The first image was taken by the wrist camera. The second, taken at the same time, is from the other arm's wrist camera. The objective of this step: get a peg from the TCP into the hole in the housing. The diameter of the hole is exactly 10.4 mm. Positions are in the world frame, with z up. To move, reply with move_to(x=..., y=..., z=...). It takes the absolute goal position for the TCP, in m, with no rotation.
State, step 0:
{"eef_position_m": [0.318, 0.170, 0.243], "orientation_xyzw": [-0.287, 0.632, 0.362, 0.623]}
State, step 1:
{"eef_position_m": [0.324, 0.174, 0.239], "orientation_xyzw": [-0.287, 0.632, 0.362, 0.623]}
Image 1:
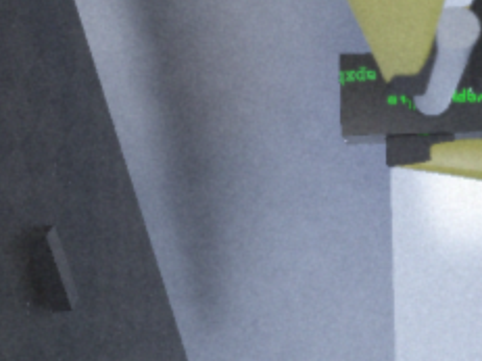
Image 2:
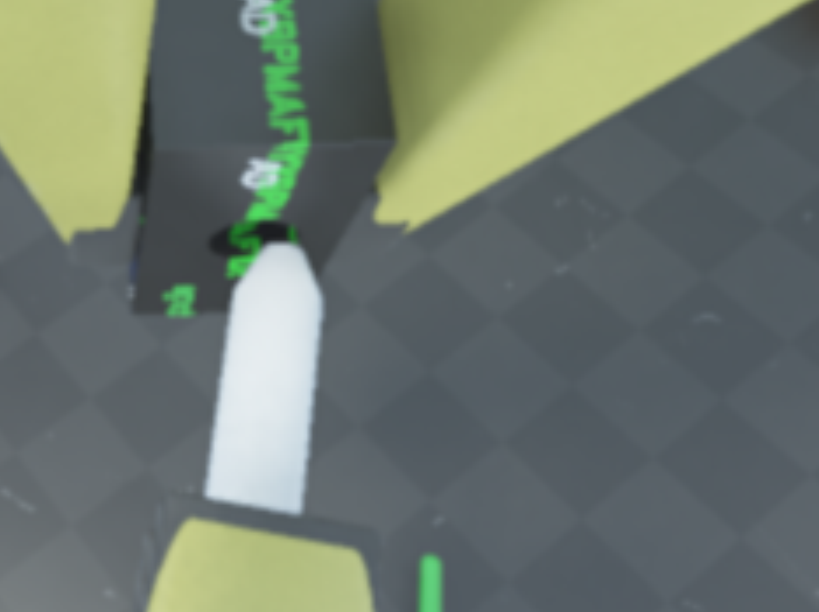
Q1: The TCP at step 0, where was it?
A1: [0.318, 0.170, 0.243]

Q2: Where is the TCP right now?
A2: [0.324, 0.174, 0.239]
